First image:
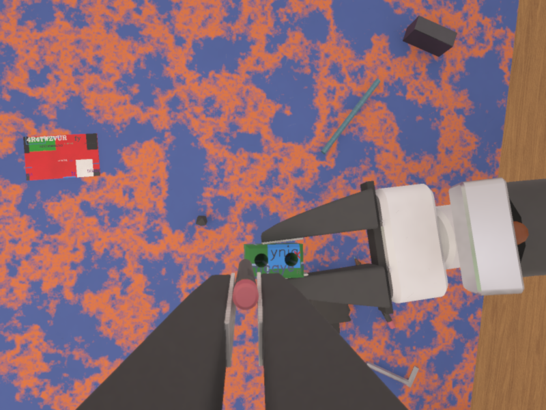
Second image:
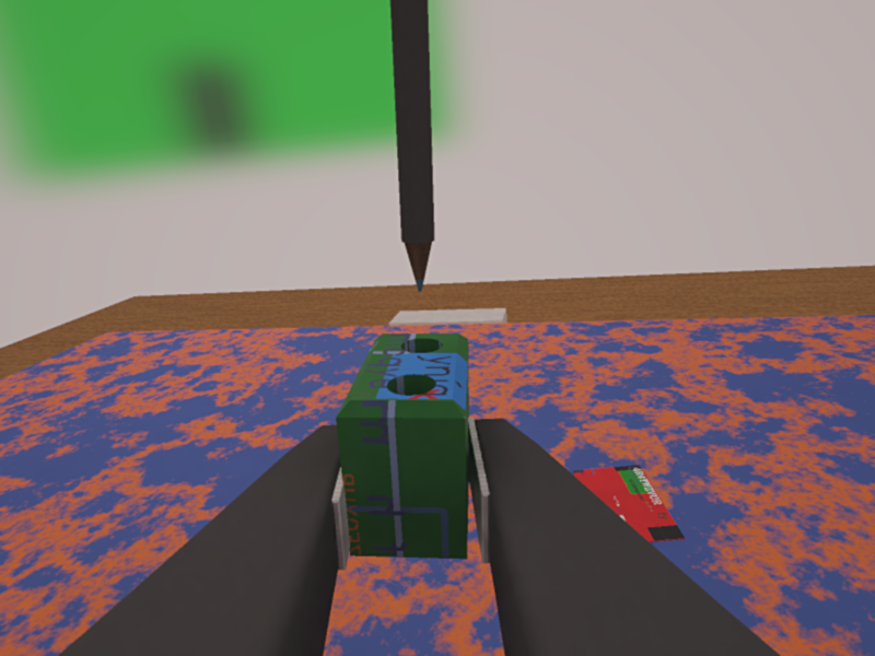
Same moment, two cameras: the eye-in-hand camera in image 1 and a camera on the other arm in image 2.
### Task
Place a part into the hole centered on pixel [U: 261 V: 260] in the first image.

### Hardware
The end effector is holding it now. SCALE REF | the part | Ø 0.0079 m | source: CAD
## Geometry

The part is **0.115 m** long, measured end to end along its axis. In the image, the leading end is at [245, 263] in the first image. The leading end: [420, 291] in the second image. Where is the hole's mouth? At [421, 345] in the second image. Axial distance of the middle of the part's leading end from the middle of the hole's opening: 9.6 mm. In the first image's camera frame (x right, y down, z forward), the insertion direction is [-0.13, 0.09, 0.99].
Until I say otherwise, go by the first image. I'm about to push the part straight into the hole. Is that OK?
No. Swing the part's rear end 3 degrees right, pivoting on its leading end. Shift the part 11.2 mm right and 1.4 mm up in the image. Then guide it straight in.
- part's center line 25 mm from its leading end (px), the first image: [245, 267]
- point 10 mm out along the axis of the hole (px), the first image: [262, 261]
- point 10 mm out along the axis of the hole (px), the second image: [420, 303]
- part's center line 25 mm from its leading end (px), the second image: [416, 184]
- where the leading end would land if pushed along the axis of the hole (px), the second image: [421, 328]
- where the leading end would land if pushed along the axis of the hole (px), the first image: [244, 262]
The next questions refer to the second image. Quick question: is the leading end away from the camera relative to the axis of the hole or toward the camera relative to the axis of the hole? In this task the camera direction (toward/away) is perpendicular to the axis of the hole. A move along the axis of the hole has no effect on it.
away
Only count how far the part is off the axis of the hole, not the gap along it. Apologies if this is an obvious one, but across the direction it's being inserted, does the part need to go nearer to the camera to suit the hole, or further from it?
nearer
